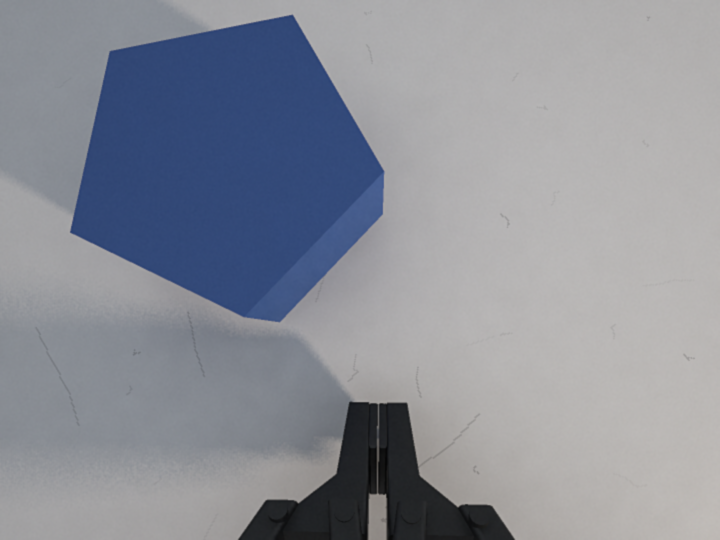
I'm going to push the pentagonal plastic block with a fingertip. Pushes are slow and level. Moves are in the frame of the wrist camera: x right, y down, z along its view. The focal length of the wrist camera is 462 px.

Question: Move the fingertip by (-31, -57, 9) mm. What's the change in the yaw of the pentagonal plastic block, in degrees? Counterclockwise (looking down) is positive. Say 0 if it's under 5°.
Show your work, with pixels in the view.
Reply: The push goes from (378, 427) to (279, 240).
In the view, it goes mostly up.
The center of mass is at (242, 180). Projected to the push's height, it's at (251, 190).
The push's line passes through the center of mass.
Pushing up, through the center of mass, slides it with almost no turn.
Answer: 0

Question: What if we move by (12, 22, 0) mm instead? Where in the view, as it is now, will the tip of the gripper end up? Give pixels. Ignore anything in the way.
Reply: (417, 501)
